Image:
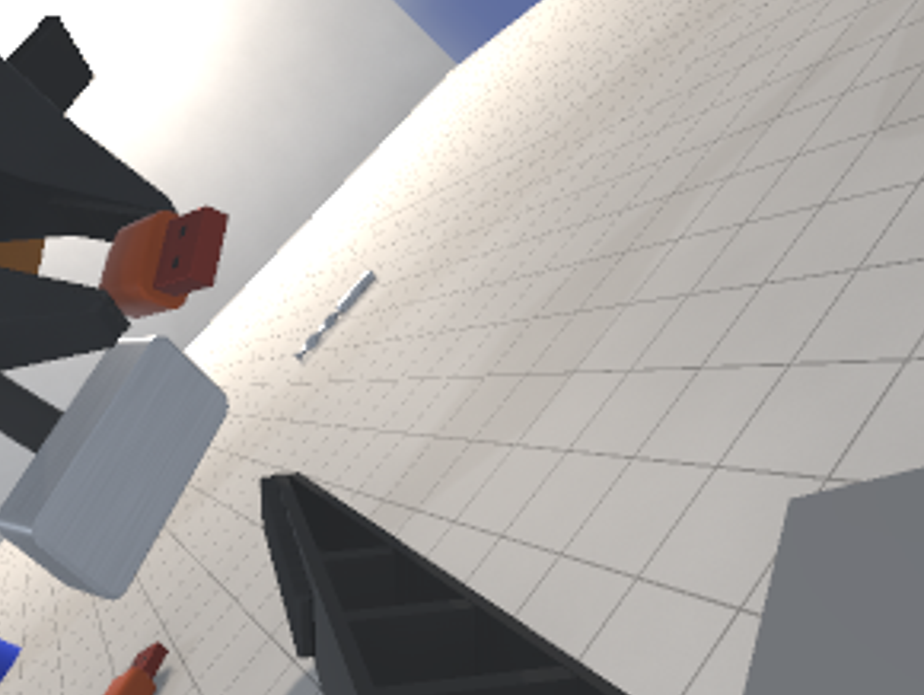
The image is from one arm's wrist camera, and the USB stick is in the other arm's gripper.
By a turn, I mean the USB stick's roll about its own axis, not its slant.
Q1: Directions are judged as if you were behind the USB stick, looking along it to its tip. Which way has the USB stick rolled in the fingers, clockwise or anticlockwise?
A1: clockwise
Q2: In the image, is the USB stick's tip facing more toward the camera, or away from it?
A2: toward
